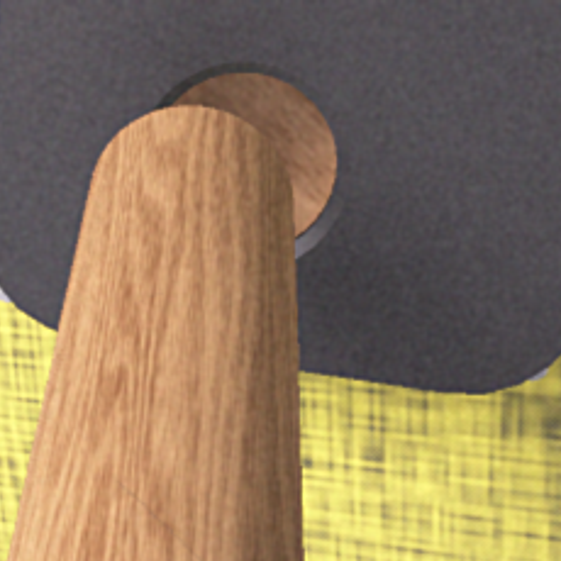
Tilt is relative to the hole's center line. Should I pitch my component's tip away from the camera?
Yes.
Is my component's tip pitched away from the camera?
No.
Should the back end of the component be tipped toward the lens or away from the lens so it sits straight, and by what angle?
Toward the lens, 3.5°
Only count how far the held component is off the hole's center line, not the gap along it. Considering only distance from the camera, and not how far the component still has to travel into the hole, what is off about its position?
It is too close to the camera
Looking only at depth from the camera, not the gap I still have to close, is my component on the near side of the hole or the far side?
It's on the near side.
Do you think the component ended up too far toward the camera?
Yes
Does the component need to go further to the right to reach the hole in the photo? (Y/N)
Y
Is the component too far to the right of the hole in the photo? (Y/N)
N
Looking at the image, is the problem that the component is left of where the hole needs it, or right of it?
It's left of it.
